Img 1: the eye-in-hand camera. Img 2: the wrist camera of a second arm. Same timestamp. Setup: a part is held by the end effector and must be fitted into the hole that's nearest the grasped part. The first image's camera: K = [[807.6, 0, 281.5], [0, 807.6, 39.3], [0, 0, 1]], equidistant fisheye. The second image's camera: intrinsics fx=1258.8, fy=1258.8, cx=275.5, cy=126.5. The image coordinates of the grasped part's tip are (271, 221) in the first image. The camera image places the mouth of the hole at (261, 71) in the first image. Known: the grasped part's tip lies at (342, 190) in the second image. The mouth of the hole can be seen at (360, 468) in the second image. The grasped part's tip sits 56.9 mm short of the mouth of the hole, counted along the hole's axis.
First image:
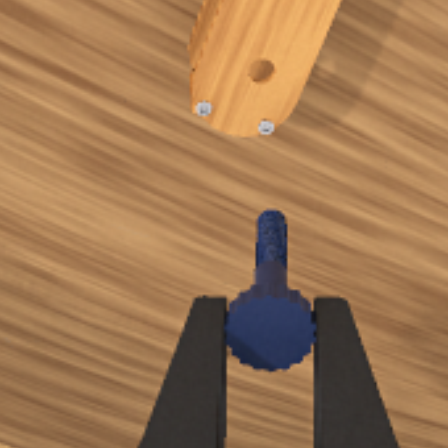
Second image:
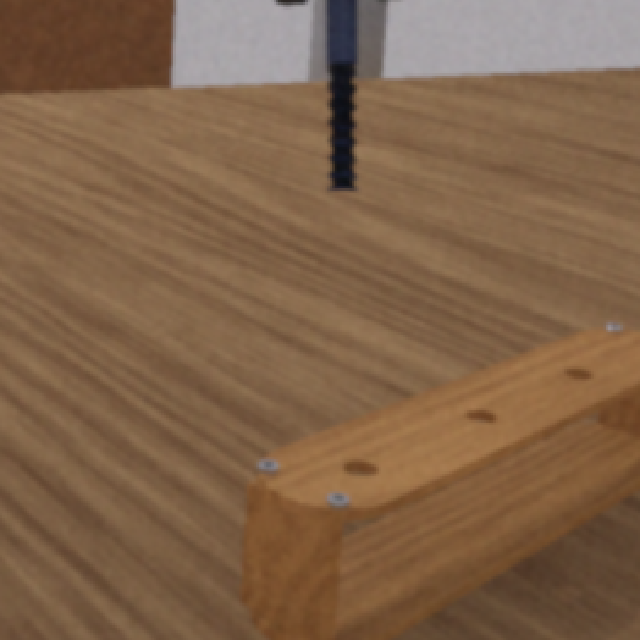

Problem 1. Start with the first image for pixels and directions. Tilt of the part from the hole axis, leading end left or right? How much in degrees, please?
5° right
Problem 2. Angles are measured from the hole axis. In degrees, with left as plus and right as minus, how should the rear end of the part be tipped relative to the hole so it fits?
-5°
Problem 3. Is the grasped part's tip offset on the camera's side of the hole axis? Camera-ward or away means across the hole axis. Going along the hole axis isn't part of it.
No
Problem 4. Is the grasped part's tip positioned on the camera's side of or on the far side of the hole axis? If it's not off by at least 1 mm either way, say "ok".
Far side
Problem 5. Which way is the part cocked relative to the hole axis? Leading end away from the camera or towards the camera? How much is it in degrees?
10° away
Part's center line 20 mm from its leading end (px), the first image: (271, 266)
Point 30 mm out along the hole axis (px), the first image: (277, 121)
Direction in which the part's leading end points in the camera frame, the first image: [-0.01, -0.20, 0.98]
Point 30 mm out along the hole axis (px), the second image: (372, 321)
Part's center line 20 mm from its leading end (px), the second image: (342, 79)
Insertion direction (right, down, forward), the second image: [-0.06, 0.98, 0.17]
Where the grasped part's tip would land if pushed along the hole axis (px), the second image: (321, 482)
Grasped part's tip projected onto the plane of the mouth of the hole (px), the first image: (244, 104)
